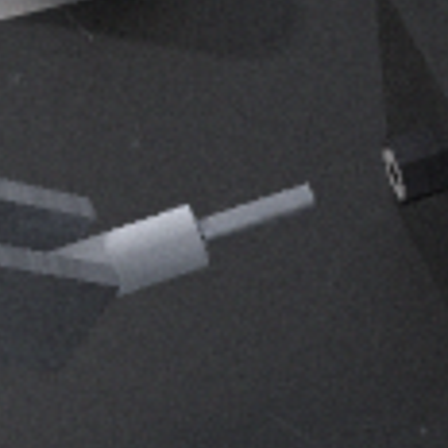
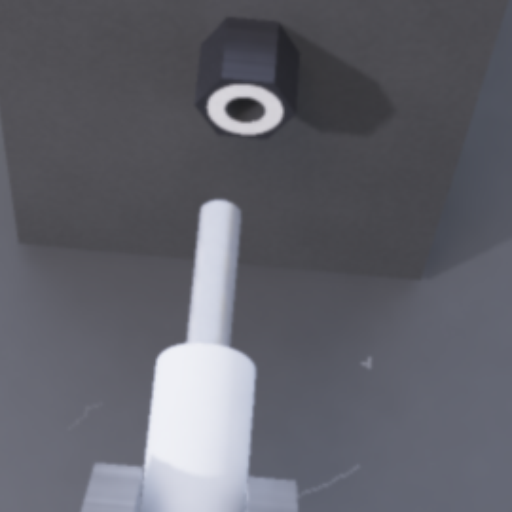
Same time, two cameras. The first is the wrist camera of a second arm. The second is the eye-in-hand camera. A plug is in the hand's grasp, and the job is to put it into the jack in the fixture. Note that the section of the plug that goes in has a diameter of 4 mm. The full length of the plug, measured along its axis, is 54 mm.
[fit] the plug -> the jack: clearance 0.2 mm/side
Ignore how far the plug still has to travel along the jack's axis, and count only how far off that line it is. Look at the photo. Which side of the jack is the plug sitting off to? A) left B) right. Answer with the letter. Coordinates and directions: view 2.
A
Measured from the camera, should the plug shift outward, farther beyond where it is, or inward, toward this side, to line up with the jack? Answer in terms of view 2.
Inward
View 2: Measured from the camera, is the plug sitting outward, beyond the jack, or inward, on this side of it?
Outward
